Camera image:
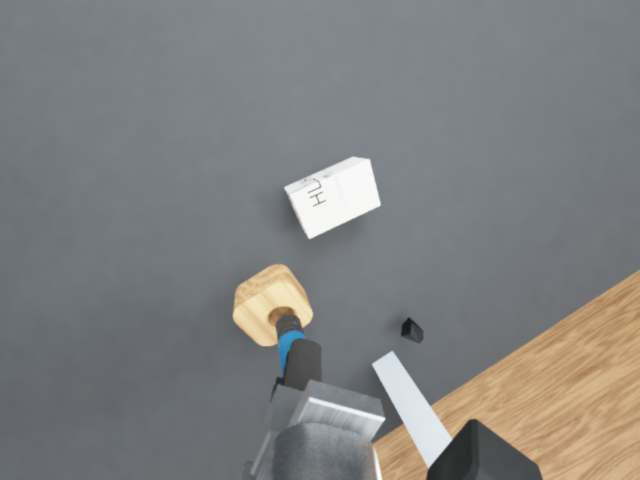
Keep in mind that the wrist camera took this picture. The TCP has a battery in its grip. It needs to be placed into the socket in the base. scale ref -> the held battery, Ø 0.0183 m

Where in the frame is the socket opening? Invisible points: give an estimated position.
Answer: [281, 318]
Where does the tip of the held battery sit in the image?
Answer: [288, 324]
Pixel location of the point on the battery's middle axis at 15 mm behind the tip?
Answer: [291, 339]
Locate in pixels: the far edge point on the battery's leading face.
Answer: [289, 333]
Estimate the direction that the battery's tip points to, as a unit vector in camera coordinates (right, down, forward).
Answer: [-0.27, -0.39, 0.88]
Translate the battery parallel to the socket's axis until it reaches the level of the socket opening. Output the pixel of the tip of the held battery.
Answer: [287, 320]
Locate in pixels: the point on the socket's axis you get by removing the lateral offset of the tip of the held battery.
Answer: [282, 322]
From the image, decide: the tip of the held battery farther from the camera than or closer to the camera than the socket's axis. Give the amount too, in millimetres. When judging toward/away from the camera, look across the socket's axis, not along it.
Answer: Farther, 3.1 mm
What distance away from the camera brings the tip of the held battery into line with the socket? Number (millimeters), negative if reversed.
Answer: -3.1
